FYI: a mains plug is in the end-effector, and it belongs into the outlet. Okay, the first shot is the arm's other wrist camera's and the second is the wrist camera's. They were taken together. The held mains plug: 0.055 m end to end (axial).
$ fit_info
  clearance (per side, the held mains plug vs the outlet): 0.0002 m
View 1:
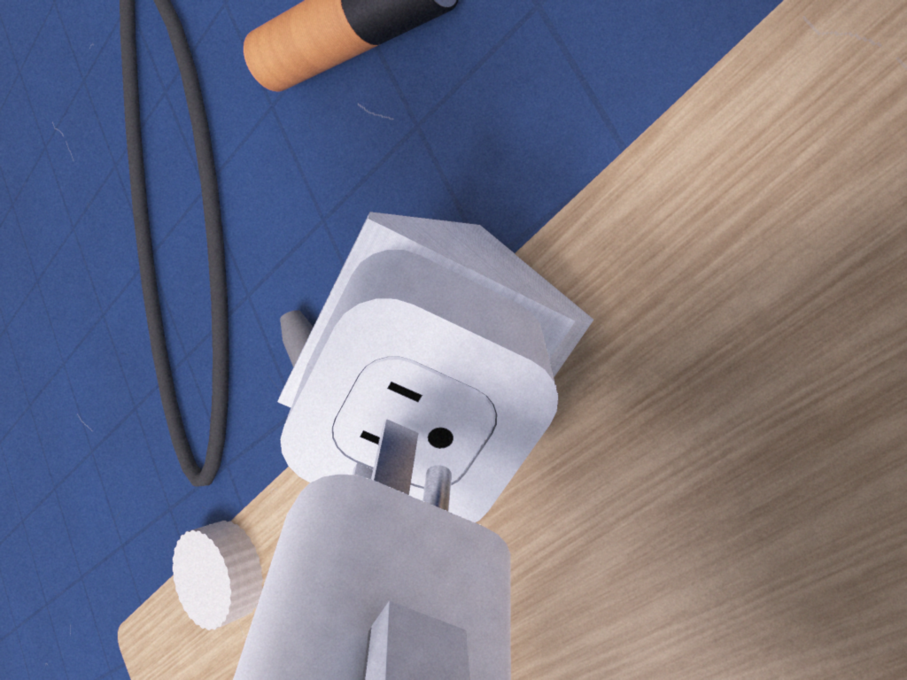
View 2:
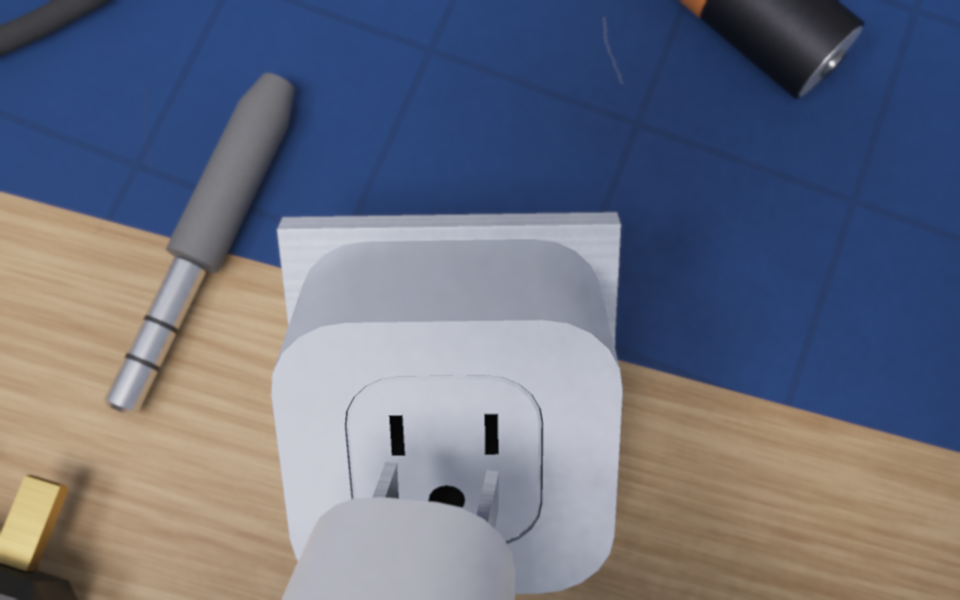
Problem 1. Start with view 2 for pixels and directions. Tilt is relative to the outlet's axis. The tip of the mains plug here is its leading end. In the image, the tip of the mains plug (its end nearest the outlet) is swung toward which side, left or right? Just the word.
right

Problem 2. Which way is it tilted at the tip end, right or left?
right
